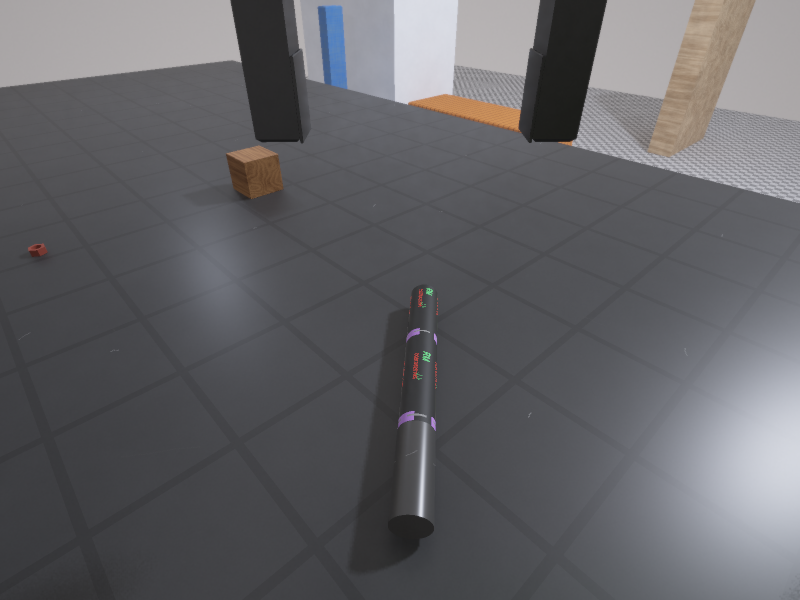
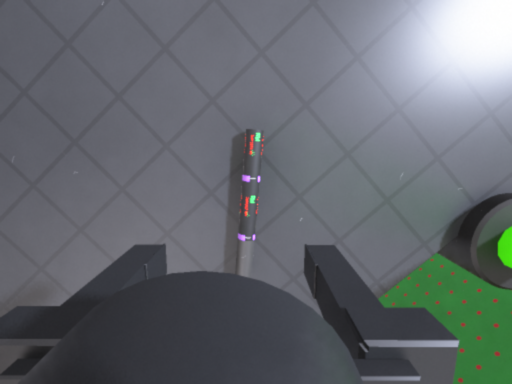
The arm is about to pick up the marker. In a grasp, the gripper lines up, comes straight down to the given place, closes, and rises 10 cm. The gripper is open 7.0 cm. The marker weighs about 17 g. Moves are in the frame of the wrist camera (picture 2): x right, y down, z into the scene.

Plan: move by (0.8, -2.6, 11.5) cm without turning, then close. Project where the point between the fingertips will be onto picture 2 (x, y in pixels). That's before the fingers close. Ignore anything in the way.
(253, 199)

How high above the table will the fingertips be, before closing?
0.4 cm

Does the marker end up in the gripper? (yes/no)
yes
